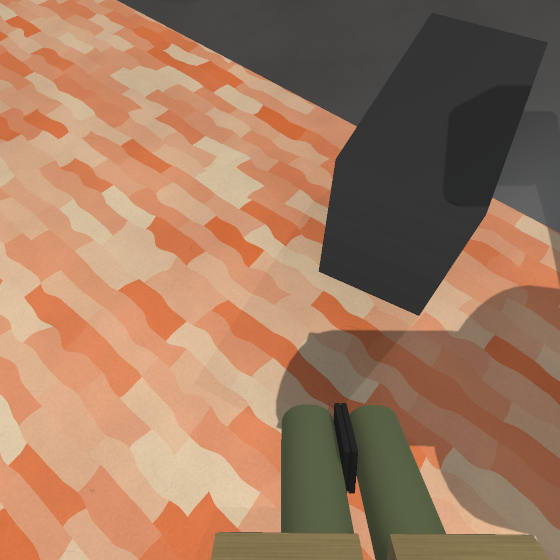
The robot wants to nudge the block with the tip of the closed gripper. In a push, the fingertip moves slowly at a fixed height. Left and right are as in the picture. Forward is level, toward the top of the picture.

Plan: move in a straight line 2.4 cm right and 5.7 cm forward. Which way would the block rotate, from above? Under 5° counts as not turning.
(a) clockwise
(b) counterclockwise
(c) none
c
